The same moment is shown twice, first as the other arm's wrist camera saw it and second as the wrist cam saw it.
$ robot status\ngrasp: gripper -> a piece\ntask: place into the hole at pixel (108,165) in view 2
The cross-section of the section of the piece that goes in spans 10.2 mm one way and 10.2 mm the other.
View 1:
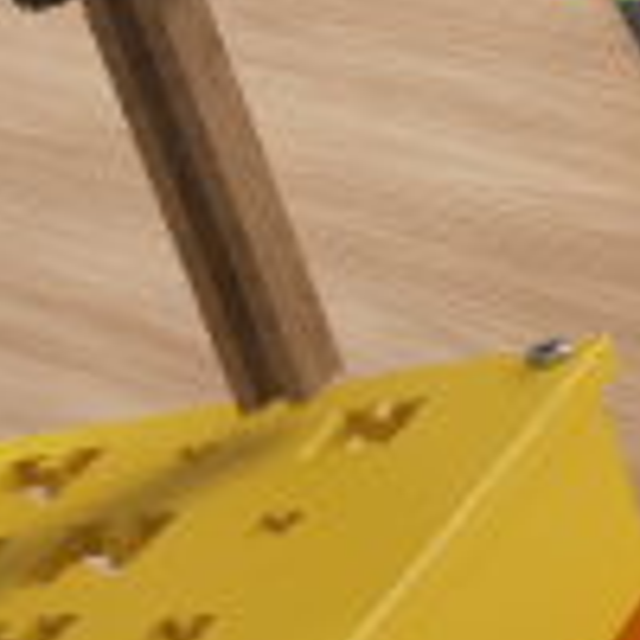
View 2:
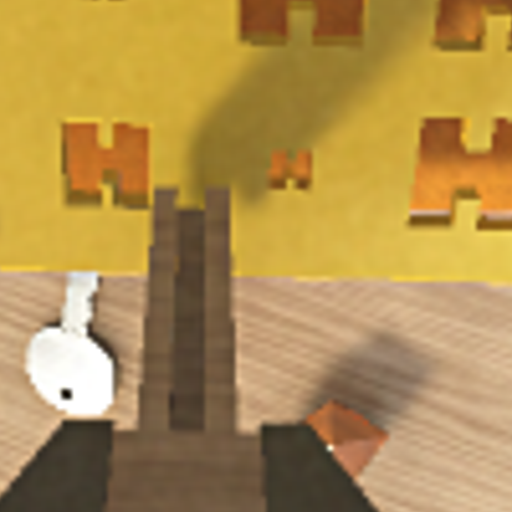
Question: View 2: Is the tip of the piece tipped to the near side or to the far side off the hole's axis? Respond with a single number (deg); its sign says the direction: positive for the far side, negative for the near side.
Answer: -1
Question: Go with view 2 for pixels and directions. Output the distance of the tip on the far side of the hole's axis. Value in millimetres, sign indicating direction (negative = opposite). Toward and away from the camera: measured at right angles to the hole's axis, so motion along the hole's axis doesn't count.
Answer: 5
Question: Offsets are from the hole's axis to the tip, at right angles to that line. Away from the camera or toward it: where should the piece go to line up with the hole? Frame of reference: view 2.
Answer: Toward it
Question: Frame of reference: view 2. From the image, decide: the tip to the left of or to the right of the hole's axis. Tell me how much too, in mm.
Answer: 12 mm right
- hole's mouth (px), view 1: (363, 427)
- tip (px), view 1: (293, 393)
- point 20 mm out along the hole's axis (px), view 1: (307, 276)
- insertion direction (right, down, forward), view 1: [0.38, 0.87, 0.32]
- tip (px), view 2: (191, 219)
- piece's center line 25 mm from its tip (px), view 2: (189, 315)
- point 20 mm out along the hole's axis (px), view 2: (95, 232)
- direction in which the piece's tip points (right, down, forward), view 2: [0.00, -0.62, 0.78]
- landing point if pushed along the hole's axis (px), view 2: (191, 208)
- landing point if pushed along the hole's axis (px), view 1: (302, 418)
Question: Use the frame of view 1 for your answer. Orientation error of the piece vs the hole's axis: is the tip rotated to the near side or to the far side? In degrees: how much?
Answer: 1° to the near side
